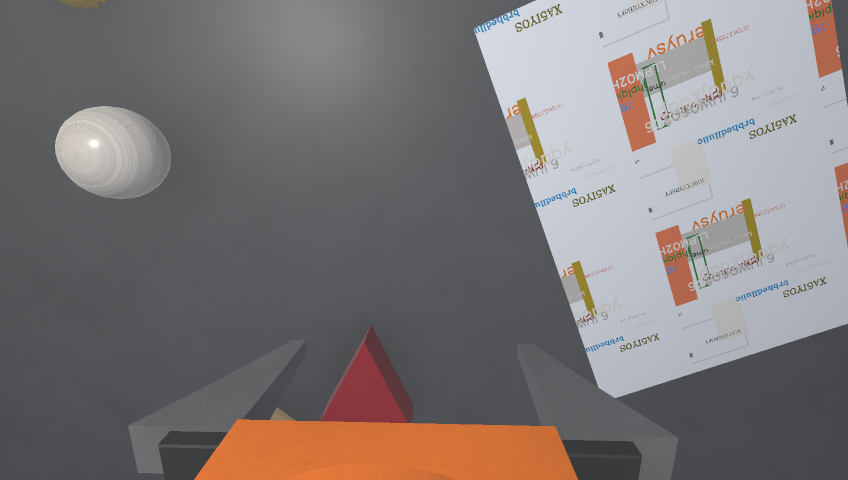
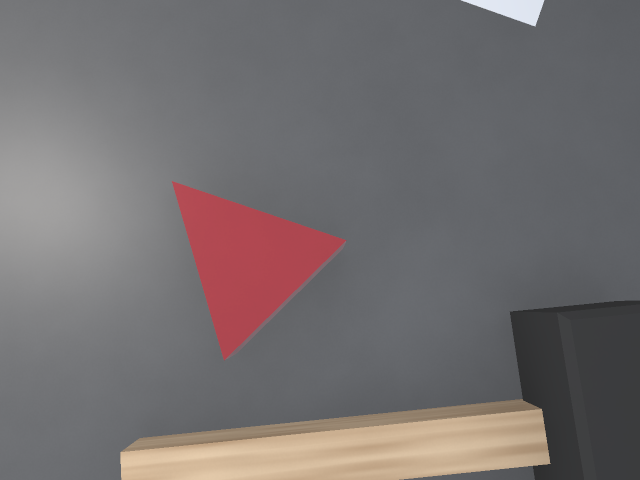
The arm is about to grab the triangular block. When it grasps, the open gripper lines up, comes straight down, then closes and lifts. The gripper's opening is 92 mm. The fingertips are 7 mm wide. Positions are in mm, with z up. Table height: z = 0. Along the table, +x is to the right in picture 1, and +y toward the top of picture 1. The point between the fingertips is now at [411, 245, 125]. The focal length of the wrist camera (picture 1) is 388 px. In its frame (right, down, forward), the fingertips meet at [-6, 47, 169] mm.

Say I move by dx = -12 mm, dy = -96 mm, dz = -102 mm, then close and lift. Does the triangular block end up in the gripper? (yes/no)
no

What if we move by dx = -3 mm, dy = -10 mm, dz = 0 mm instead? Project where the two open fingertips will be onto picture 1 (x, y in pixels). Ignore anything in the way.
[300, 366] and [508, 370]

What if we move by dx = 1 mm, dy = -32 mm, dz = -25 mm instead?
[327, 377] and [505, 380]

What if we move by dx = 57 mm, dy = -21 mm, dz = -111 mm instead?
[435, 295] and [563, 297]

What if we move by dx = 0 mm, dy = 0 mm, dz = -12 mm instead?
[314, 333] and [512, 336]

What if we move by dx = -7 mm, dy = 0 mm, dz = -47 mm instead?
[322, 303] and [488, 305]

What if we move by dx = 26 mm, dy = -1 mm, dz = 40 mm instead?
[344, 409] and [622, 415]

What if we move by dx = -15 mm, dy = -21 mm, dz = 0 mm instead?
[277, 387] and [481, 391]

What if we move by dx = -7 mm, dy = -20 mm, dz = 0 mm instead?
[294, 385] and [499, 389]
